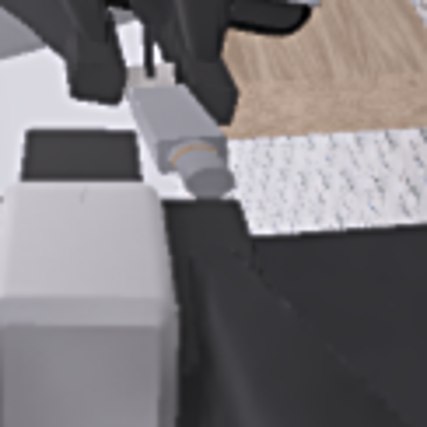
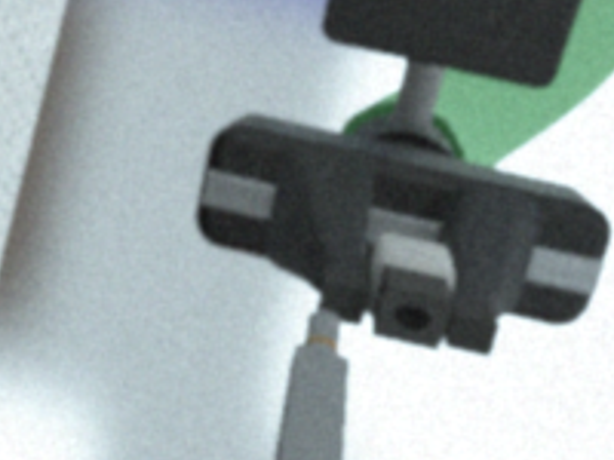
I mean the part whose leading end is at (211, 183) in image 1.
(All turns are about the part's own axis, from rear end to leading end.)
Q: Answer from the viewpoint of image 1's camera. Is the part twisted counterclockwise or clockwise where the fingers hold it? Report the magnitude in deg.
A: Counterclockwise, 15°
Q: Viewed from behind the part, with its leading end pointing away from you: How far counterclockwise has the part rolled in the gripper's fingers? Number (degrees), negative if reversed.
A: -15
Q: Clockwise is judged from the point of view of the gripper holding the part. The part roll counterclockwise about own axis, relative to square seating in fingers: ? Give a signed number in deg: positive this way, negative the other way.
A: -15
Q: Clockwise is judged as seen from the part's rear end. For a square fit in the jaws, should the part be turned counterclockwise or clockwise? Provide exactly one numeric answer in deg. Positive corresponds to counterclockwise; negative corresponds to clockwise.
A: +15
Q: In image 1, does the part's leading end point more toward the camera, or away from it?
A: Toward
